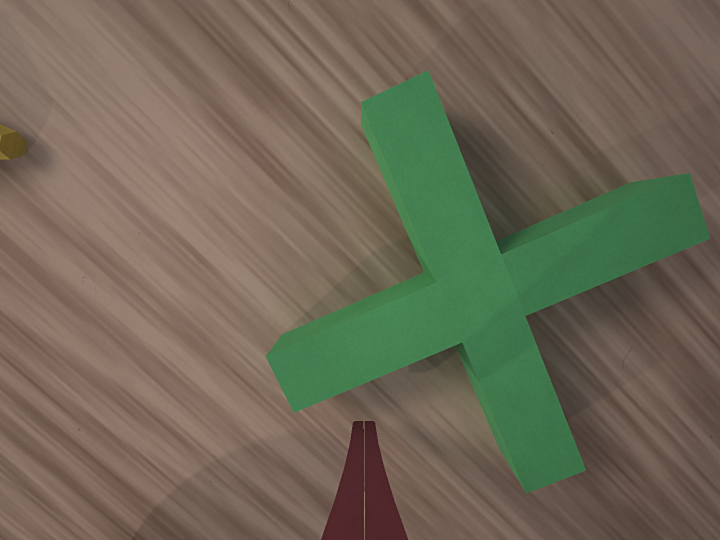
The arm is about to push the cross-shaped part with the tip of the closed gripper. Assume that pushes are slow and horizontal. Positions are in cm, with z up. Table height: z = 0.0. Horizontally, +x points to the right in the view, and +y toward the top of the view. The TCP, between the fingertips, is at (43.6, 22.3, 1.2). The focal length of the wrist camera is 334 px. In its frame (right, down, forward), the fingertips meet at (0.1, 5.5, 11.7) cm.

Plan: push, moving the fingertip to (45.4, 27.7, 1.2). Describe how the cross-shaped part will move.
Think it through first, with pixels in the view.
The push goes from (364, 426) to (418, 274).
In the view, it goes mostly up.
The center of mass is at (470, 292).
The push's line passes left of the center of mass.
Pushing up, left of the center of mass, turns it clockwise.
Answer: It slides, and turns clockwise by about 20° (seen from above).

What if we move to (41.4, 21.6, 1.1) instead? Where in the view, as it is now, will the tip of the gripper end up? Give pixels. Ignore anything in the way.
(303, 440)

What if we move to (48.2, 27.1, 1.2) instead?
(503, 290)

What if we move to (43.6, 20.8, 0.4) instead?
(363, 449)
